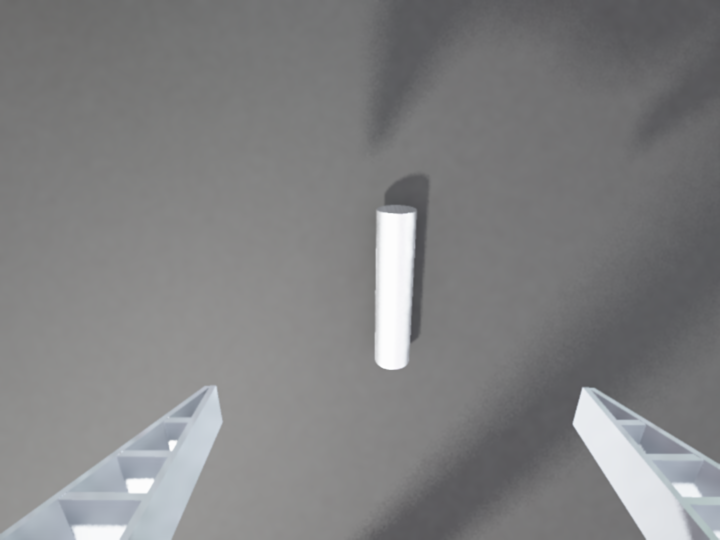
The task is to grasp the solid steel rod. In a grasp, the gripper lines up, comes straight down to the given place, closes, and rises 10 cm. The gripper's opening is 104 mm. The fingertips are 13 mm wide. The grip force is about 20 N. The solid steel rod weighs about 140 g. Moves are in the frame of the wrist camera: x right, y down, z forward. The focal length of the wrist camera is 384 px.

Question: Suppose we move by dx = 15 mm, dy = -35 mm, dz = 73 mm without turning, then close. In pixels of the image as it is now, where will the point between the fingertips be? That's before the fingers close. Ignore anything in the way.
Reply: [415, 278]

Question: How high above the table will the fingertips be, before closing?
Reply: 5 mm

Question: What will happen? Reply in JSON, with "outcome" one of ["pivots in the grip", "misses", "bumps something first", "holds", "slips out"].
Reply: {"outcome": "holds"}
